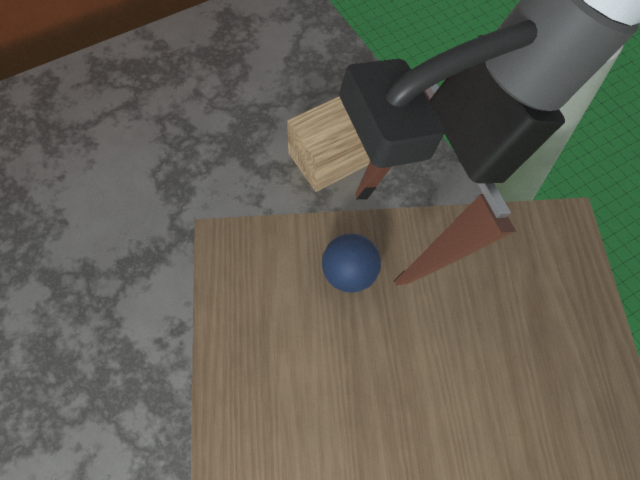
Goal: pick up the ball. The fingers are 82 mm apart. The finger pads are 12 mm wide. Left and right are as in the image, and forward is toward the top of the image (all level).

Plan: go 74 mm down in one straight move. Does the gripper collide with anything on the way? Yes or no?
Yes
